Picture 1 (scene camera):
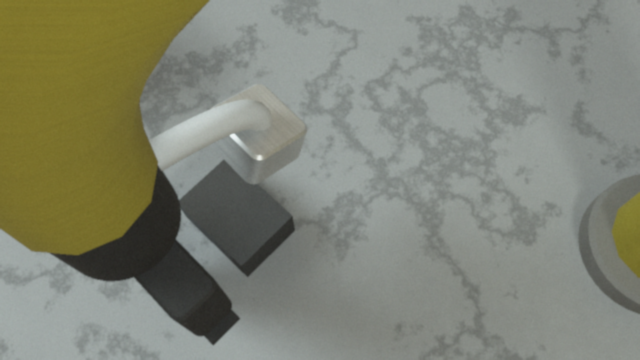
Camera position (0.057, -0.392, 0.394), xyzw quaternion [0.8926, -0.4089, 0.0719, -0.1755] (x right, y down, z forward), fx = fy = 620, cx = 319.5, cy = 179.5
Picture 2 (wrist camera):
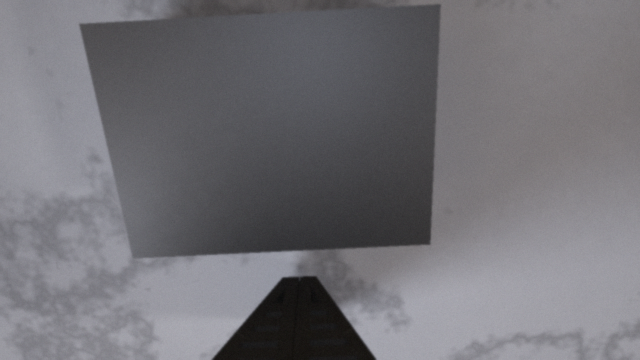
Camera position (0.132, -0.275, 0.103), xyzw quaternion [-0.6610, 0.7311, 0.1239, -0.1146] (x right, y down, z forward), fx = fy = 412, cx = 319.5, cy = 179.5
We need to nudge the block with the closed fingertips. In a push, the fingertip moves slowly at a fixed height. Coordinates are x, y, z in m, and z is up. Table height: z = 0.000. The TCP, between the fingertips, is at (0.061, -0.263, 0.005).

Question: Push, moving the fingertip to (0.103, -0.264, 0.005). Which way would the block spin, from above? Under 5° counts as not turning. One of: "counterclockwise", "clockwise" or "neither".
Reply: neither

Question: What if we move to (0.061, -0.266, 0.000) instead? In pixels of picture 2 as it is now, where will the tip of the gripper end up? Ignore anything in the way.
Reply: (311, 294)
